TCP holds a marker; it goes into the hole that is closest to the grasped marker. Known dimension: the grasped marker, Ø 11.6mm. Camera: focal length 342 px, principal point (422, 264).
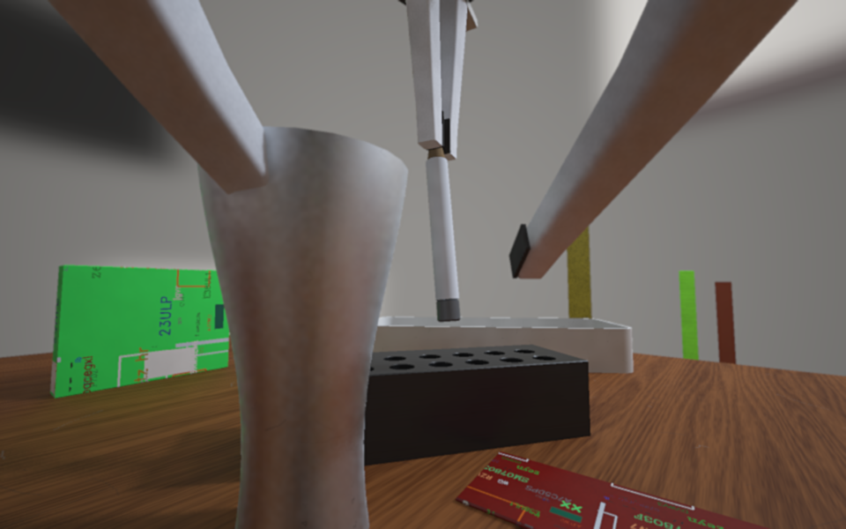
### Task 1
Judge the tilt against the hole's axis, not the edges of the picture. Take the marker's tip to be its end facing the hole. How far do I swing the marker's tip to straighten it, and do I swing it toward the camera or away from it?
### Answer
5.6°, away from the camera
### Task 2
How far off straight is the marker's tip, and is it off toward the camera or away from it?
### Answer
5.6°, toward the camera
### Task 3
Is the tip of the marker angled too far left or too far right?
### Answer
Too far right
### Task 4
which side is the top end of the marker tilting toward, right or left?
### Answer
left
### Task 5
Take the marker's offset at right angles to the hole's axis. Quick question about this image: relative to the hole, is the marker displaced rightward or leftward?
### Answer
It's displaced rightward.
